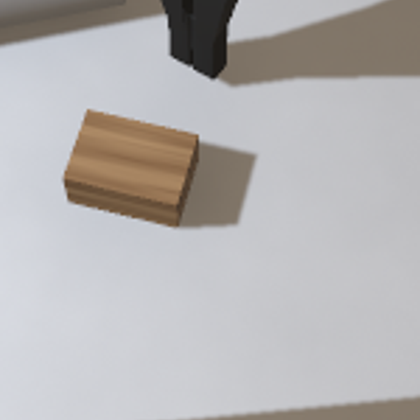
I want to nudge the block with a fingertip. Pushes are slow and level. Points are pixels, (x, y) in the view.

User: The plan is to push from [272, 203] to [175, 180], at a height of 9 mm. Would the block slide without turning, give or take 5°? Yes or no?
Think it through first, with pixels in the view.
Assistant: In the view, it goes mostly left.
The center of mass is at [132, 168].
The push's line passes through the center of mass.
Pushing left, through the center of mass, slides it with almost no turn.
Answer: Yes
